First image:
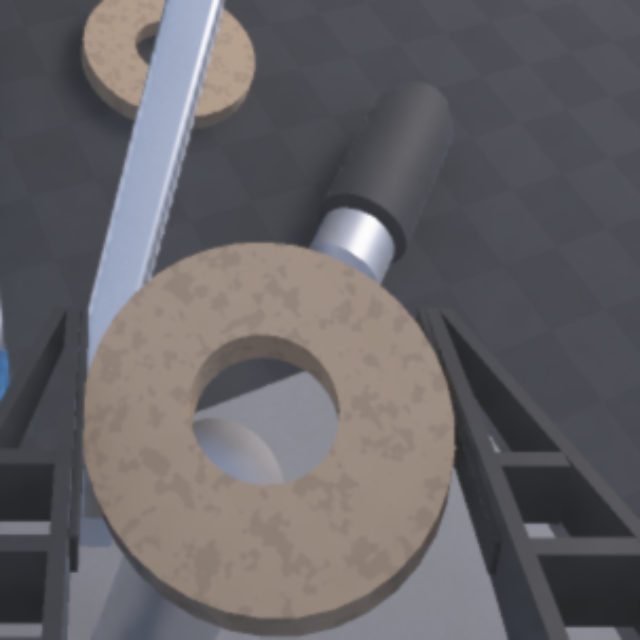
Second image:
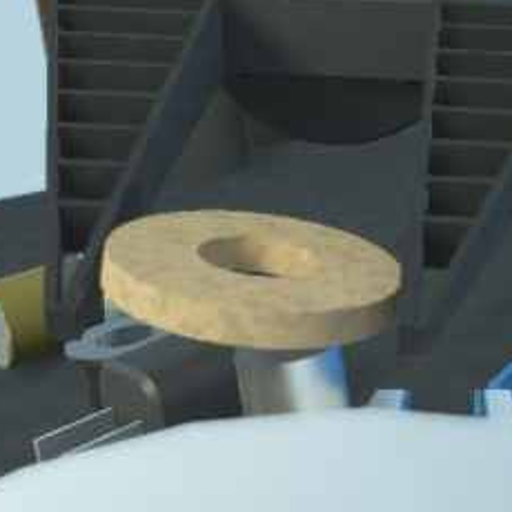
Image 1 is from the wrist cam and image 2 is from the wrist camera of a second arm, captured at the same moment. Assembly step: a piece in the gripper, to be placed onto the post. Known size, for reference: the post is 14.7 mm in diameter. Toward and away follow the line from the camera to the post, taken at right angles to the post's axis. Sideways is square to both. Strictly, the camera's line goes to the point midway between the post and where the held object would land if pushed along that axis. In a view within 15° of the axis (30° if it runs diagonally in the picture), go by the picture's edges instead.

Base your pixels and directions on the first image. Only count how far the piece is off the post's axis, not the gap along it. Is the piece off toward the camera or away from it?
away
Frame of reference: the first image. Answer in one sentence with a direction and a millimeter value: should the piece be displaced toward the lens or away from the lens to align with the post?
It should be displaced 3.4 mm toward the lens.
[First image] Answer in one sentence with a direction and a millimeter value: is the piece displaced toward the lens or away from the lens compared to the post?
It is displaced 3.4 mm away from the lens.
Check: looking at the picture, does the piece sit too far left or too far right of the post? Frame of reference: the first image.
Too far right
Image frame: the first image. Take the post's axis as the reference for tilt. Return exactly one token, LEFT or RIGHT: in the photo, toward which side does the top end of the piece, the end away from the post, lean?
LEFT
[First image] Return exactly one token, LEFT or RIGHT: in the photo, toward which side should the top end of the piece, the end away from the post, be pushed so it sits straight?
RIGHT
